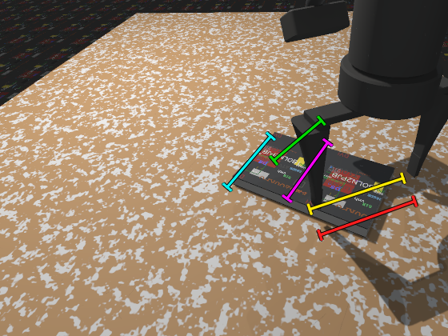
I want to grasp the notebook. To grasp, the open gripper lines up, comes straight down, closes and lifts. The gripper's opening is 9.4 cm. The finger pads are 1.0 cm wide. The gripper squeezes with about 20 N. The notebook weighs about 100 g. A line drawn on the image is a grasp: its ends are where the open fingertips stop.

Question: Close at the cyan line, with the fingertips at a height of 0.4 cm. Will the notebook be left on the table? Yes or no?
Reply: Yes
